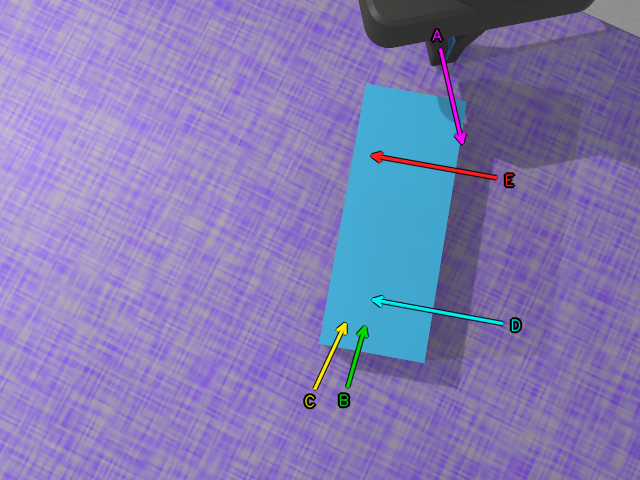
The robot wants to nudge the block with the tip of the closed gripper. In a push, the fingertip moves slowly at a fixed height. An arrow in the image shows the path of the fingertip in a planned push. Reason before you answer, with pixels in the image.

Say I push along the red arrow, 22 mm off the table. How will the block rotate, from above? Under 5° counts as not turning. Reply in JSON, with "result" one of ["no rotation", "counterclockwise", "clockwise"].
Center of mass: [391, 224]
Path: [495, 177] to [372, 155]
Looking along the push, its line passes 39 mm right of the center of mass.
Pushing on the right turns it counterclockwise.
Answer: {"result": "counterclockwise"}
